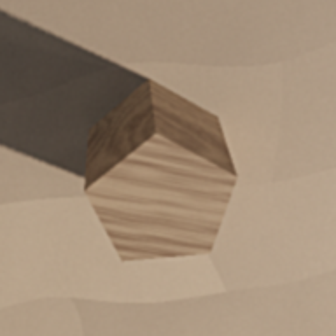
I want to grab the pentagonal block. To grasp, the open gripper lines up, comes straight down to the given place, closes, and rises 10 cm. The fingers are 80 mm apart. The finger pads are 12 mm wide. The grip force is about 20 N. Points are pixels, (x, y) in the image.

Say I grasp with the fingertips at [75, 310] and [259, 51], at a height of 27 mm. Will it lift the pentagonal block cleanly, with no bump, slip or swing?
Yes
